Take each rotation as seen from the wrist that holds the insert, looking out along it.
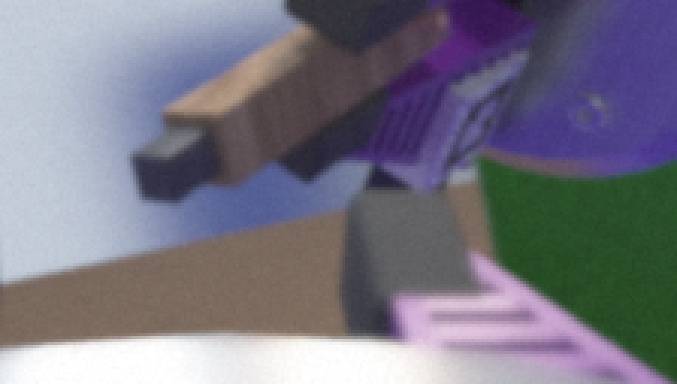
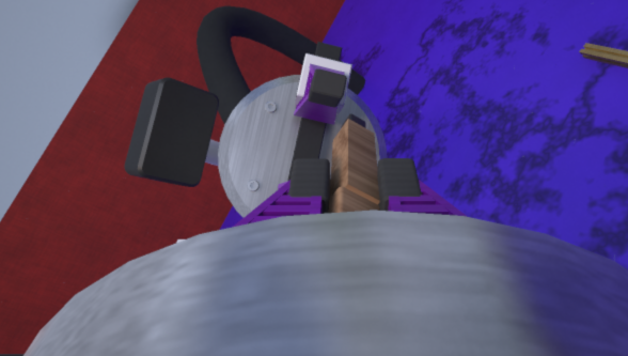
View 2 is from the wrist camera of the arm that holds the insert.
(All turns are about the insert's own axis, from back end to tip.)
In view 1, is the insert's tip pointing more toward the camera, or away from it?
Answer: Toward

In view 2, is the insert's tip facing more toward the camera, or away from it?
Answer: Away

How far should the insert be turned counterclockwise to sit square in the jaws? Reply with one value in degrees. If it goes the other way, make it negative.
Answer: 32

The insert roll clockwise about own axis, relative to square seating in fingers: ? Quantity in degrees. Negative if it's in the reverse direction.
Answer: 32
